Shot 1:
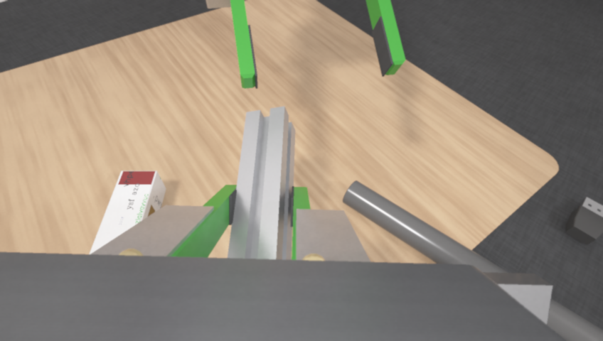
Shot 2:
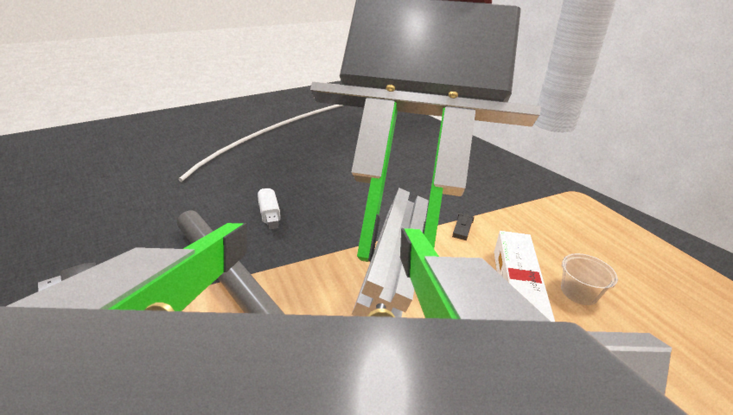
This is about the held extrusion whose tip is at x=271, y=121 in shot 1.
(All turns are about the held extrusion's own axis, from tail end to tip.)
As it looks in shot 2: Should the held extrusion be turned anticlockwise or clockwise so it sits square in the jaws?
anticlockwise
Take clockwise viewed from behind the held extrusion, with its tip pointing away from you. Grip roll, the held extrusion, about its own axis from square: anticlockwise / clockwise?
anticlockwise
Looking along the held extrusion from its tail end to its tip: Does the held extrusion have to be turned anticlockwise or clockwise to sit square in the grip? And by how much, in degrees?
16 degrees clockwise
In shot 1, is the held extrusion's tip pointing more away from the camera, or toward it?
away
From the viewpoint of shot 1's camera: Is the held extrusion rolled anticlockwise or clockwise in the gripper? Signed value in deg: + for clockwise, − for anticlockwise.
-16
